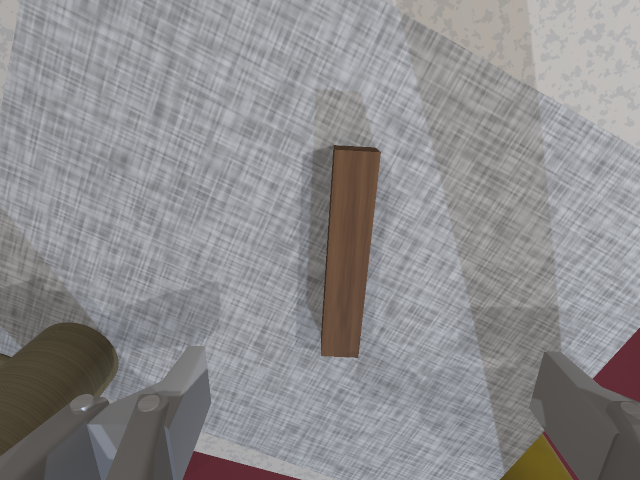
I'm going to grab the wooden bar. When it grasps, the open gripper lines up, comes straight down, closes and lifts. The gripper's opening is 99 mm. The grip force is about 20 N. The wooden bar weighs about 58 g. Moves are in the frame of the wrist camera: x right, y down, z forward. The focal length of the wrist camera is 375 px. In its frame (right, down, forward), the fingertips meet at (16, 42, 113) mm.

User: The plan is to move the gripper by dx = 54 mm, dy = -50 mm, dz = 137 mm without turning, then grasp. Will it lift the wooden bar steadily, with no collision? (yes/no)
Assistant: no

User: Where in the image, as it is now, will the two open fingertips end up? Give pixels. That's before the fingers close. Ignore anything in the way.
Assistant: (349, 226) and (498, 229)

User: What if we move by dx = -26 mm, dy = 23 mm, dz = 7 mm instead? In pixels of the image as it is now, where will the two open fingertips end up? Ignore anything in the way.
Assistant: (133, 439) and (443, 443)

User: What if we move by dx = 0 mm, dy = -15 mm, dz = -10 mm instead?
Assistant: (197, 334) and (557, 339)

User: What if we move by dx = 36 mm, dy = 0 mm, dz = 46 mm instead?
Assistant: (325, 336) and (558, 339)
